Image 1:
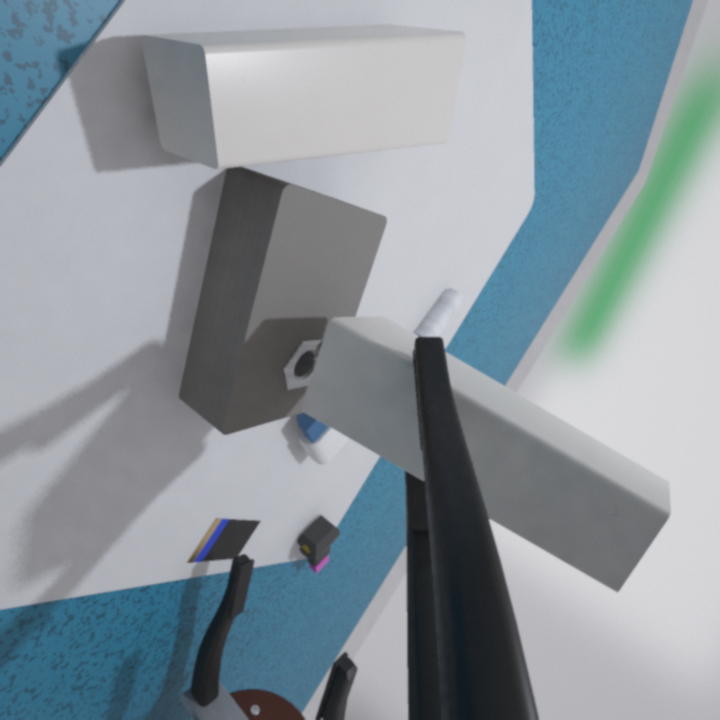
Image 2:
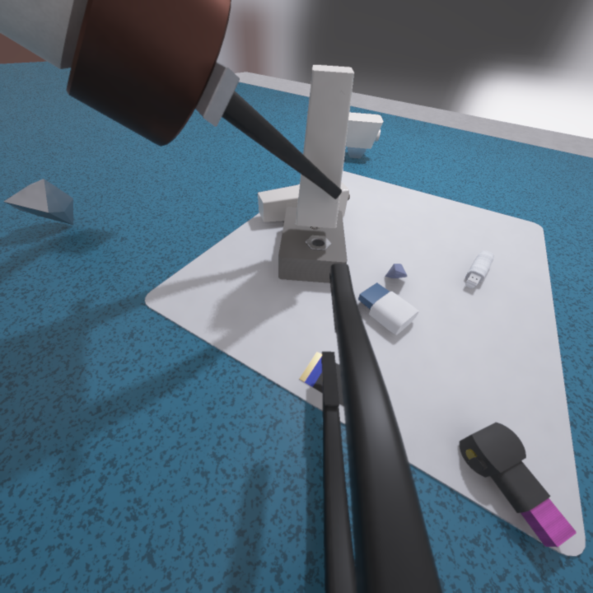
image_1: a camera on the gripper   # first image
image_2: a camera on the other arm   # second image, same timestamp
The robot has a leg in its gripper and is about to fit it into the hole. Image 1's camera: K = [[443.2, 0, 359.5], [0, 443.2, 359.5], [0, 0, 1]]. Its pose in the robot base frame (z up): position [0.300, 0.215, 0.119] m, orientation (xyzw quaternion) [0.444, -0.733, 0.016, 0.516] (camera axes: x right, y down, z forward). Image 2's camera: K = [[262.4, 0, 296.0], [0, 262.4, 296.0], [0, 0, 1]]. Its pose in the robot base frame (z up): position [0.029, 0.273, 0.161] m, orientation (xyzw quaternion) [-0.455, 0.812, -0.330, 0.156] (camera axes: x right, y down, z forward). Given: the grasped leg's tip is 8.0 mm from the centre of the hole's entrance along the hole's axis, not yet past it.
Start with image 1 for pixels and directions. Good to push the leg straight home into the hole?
Not yet. Shift the leg 8 mm toward the bottom of the picture and 8 mm further from the camera. Then guide it straight in.

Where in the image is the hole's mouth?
(306,365)

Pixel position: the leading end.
(323,348)

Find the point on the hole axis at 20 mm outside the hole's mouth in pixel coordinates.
(346,389)

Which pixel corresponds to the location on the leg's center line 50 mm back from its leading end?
(445,419)

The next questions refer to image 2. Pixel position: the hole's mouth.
(318,242)

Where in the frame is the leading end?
(314,226)

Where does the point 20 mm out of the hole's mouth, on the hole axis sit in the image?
(320,221)

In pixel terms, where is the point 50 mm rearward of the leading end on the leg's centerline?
(321,167)

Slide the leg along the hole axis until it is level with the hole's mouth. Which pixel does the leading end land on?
(313,234)

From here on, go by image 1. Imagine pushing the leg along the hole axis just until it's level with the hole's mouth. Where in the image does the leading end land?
(307,339)

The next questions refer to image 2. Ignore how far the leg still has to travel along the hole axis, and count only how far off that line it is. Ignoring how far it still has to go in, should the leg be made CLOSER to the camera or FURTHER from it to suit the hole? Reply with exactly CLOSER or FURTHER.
CLOSER

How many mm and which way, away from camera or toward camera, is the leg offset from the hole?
11 mm away from the camera.
